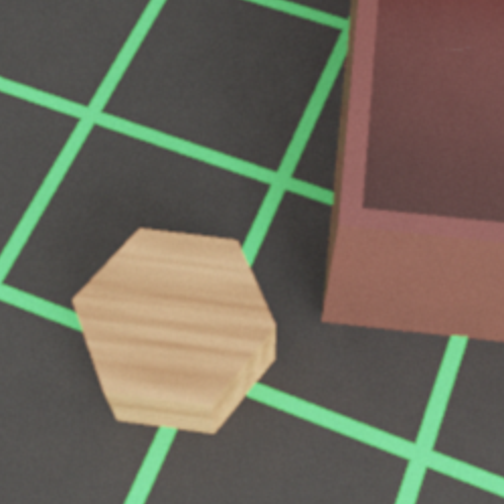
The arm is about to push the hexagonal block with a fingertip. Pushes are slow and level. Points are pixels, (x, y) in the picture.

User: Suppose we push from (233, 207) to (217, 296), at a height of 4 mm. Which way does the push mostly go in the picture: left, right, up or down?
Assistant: down

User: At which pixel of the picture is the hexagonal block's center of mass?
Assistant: (176, 331)

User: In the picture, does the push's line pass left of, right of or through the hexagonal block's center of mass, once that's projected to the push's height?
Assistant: Right of it

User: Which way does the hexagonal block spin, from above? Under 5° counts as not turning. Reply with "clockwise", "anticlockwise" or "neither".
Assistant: clockwise
